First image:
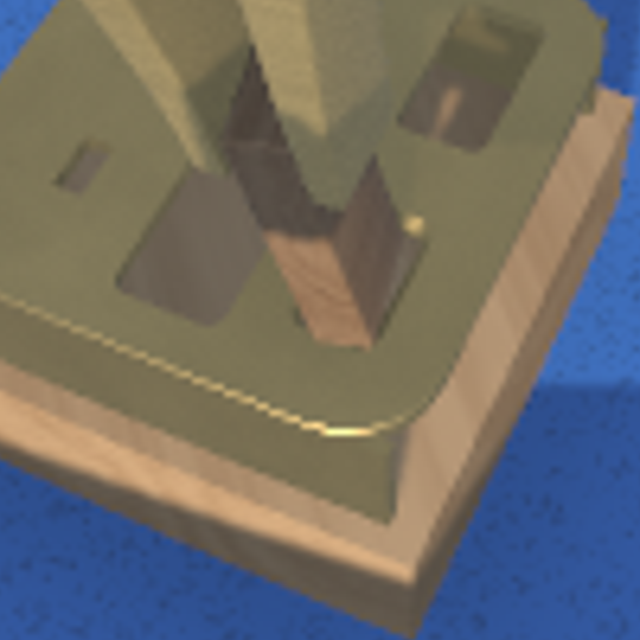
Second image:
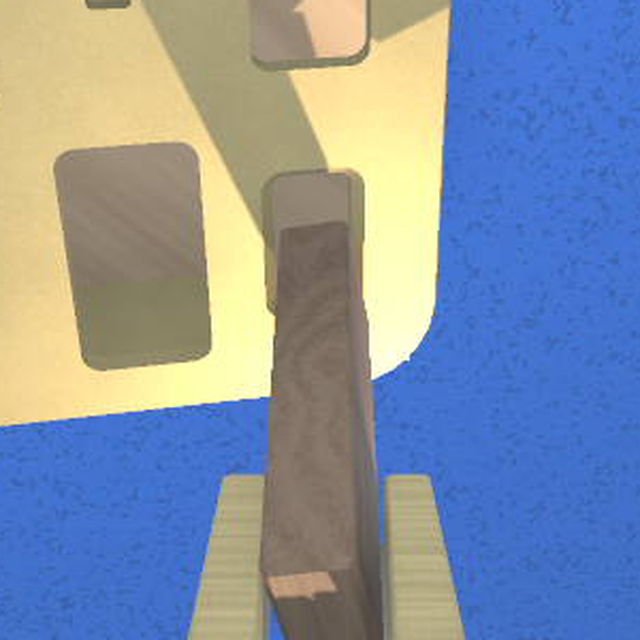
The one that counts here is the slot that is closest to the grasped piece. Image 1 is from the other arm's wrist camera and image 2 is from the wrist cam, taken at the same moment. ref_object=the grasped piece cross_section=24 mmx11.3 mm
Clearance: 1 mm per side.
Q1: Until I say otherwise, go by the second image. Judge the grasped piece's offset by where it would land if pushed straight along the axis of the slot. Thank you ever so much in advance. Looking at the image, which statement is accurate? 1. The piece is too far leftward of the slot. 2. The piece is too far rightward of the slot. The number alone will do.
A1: 2
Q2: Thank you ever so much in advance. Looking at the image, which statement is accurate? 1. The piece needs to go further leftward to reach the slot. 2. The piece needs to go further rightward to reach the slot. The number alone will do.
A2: 1
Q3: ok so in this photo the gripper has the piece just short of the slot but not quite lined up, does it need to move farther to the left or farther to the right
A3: farther to the left
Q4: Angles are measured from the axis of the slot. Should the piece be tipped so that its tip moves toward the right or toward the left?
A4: Its tip should move toward the left.
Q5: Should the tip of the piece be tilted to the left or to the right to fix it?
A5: The tip should be tilted to the left.
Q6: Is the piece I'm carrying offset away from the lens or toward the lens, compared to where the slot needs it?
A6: It's offset away from the lens.
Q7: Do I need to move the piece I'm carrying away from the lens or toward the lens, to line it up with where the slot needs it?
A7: I need to move it toward the lens.
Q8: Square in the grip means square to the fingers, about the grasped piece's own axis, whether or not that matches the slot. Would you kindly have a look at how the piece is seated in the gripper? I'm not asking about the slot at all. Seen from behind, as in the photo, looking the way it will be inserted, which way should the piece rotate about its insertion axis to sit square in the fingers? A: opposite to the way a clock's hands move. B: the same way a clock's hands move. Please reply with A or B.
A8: B
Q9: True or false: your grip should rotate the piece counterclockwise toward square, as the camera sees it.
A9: False
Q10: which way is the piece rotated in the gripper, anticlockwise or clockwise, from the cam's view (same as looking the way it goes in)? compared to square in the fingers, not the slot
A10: anticlockwise
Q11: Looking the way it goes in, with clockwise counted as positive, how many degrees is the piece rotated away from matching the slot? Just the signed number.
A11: -10
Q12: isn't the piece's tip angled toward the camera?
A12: yes
